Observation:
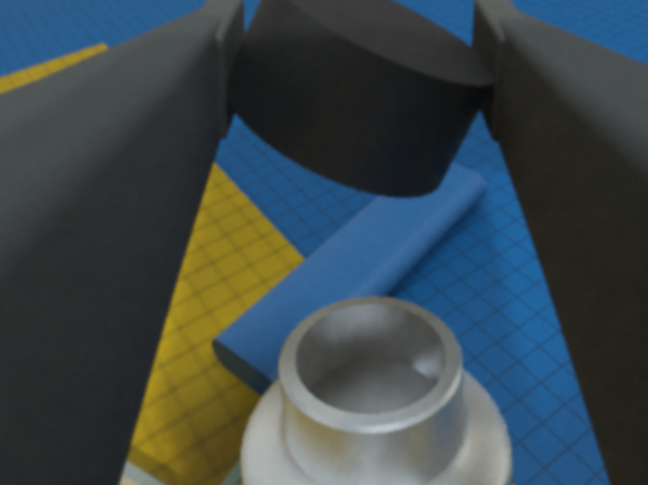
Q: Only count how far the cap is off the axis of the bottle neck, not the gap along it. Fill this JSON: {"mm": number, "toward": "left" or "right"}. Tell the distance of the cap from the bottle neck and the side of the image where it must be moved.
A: {"mm": 4.0, "toward": "right"}
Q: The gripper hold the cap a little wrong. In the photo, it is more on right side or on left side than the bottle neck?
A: Left side
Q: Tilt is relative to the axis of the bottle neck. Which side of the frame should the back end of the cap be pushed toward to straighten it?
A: Left
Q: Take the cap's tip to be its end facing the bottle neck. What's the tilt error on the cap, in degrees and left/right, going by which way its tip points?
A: 27° left
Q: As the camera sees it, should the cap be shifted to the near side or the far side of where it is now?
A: the far side
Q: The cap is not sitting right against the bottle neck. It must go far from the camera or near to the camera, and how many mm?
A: Far from the camera, by 1.8 mm.
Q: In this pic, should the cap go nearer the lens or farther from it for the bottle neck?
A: Farther
